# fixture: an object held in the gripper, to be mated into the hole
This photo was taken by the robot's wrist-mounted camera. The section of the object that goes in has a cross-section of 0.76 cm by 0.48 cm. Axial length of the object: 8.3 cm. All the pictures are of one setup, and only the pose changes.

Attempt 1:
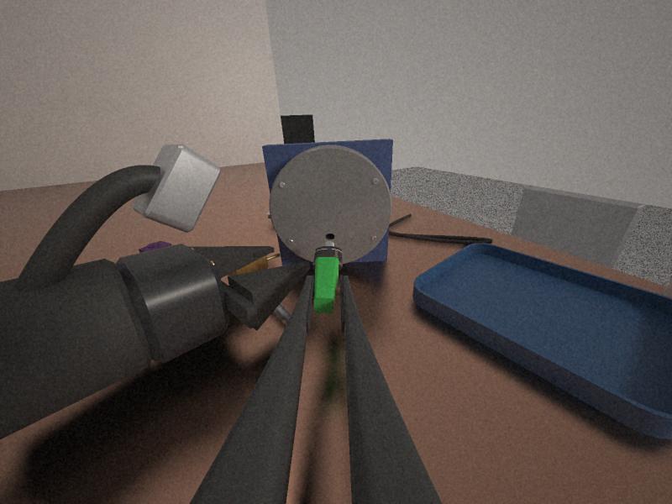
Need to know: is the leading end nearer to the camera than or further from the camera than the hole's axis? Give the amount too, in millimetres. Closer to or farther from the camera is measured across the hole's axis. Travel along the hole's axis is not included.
Nearer, 5.5 mm
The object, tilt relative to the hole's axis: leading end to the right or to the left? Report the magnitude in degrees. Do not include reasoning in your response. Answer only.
Right, 1°
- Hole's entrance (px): (330, 236)
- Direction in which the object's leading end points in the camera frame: [0.00, -0.45, 0.89]

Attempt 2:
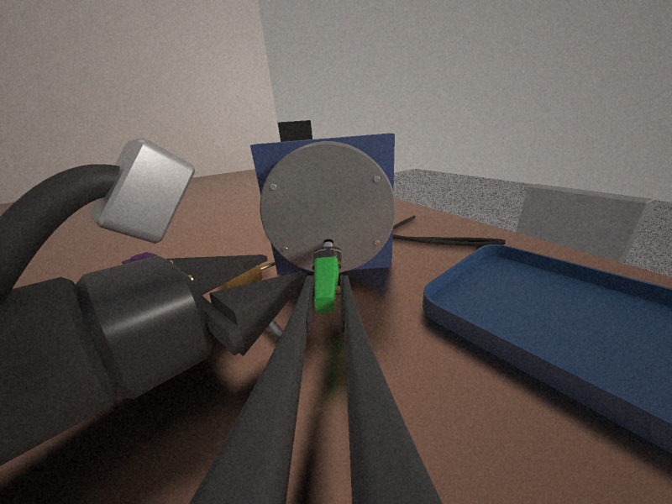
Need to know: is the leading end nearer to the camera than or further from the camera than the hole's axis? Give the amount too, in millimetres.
Nearer, 0.2 mm
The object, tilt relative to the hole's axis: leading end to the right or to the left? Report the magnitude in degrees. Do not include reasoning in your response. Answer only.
0°
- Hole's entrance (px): (328, 242)
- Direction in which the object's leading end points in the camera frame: [-0.01, -0.44, 0.90]

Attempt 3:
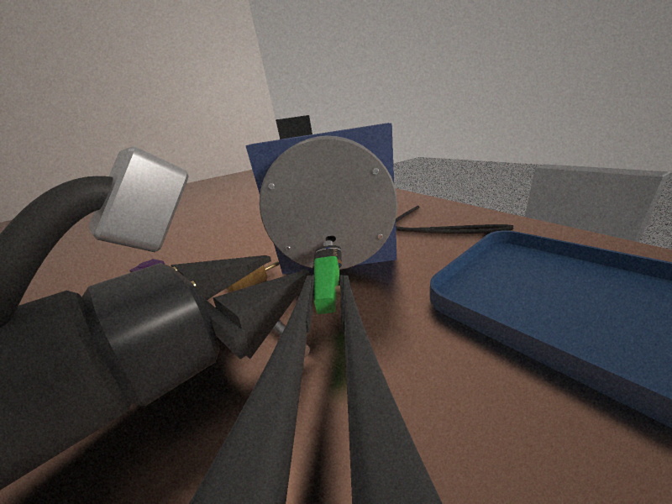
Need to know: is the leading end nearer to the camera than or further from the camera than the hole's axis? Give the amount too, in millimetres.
Further, 2.4 mm
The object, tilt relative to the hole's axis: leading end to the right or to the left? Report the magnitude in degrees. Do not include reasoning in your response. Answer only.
0°
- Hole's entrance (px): (330, 239)
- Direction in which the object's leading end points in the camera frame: [-0.02, -0.46, 0.89]

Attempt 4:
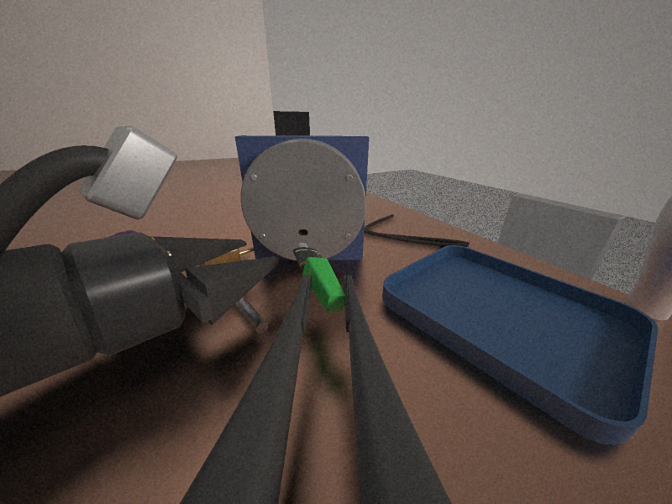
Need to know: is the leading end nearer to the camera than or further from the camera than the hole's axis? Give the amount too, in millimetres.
Nearer, 1.3 mm
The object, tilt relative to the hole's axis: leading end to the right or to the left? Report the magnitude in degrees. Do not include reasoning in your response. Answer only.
Left, 19°
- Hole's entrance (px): (303, 232)
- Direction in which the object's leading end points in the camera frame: [-0.36, -0.43, 0.83]

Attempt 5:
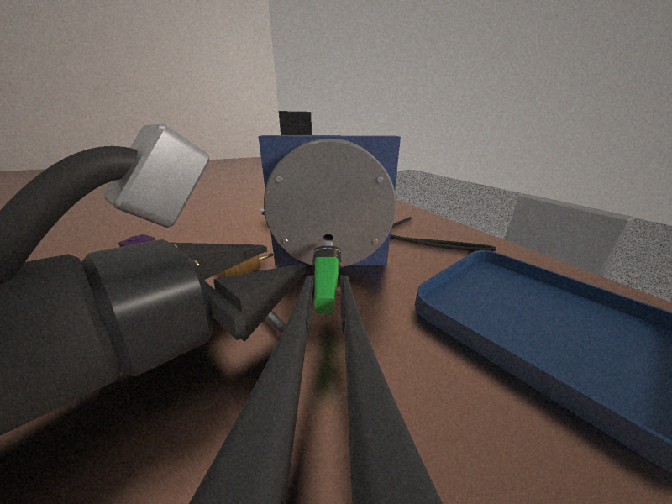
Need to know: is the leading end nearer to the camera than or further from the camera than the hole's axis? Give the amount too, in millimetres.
0.0 mm
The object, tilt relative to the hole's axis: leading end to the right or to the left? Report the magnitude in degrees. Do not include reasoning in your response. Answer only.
0°
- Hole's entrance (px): (328, 237)
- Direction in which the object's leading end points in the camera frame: [-0.02, -0.46, 0.89]

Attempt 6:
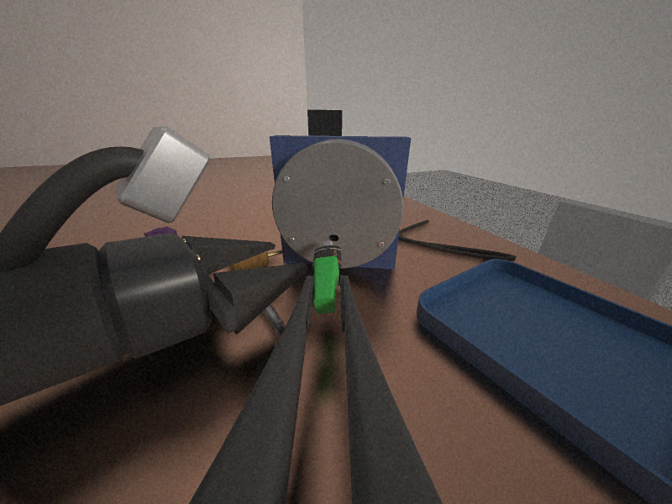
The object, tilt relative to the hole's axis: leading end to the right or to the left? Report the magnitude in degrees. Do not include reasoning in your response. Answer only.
Left, 6°
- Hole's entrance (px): (333, 238)
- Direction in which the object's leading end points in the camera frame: [-0.02, -0.46, 0.89]

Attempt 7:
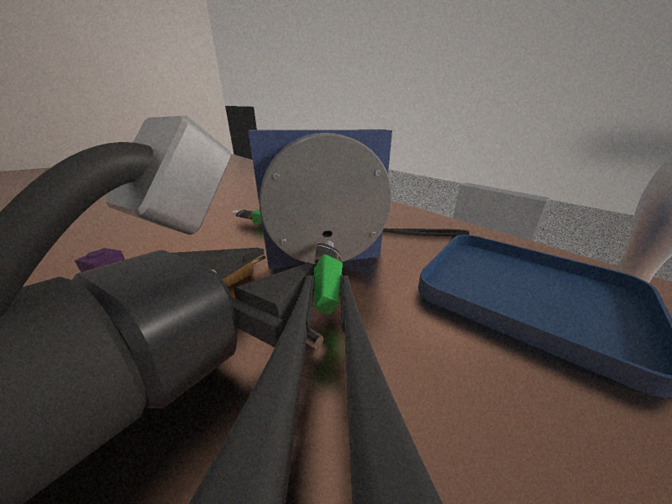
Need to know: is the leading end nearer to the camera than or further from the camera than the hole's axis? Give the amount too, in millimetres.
Further, 3.8 mm
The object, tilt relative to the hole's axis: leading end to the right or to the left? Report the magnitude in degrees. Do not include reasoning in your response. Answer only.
Right, 11°
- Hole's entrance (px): (327, 234)
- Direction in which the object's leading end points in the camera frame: [-0.02, -0.46, 0.89]

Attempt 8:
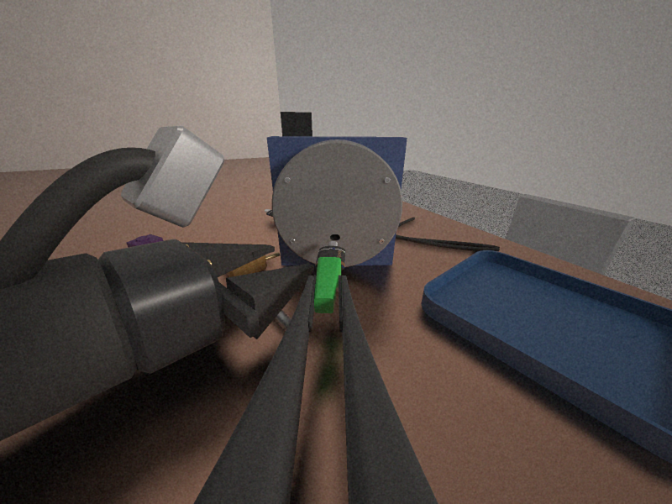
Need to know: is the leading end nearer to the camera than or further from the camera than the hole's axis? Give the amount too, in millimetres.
Nearer, 0.7 mm
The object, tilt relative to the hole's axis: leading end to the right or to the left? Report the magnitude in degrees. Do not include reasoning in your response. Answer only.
Right, 4°
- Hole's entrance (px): (335, 237)
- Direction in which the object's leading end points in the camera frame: [0.05, -0.45, 0.89]
